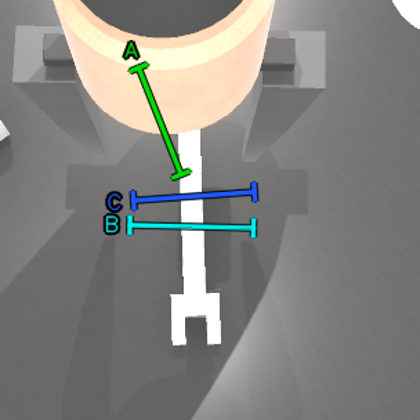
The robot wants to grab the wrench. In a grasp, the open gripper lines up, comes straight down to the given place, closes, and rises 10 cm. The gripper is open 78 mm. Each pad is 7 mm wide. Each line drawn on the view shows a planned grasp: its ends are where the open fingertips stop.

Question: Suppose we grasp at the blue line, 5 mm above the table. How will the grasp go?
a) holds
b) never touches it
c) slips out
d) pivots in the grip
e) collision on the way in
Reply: a
